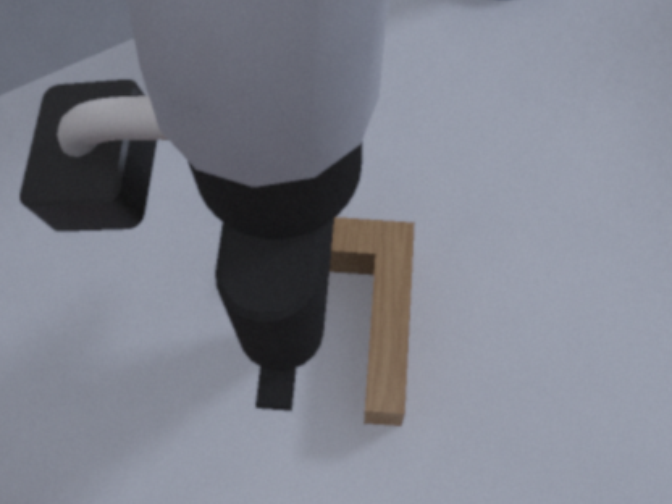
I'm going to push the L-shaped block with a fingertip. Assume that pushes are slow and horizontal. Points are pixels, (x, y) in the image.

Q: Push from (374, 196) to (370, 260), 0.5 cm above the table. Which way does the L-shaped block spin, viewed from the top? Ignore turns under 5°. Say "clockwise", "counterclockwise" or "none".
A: none

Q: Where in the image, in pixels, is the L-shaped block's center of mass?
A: (367, 294)

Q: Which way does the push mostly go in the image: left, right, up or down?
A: down
